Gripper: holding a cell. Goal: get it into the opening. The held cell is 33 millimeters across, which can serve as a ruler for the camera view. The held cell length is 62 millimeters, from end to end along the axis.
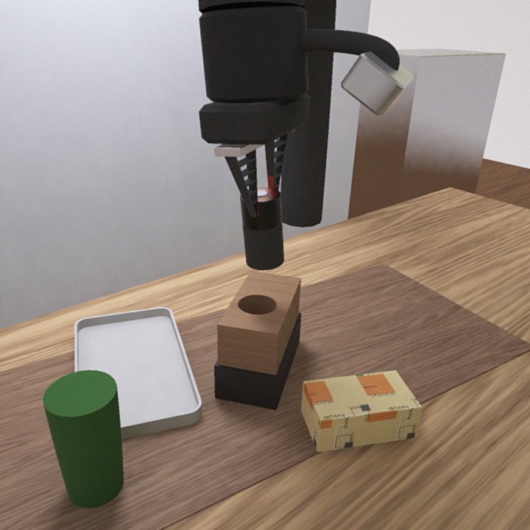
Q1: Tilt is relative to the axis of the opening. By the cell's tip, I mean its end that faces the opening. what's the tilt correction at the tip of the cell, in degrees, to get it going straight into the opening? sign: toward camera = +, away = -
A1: +3°
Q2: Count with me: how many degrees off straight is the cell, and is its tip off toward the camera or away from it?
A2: 3 degrees, away from the camera.
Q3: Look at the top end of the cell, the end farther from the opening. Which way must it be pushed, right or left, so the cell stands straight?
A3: Right
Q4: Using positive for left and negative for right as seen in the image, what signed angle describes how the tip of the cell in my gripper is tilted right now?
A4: -5°
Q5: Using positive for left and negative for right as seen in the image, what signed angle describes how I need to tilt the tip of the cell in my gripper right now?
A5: 5°
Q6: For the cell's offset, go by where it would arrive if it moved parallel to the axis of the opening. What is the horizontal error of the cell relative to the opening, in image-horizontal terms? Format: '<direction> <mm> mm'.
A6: right 6 mm
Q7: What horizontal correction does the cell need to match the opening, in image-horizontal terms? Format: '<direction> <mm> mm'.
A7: left 6 mm
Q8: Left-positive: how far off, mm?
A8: -6 mm
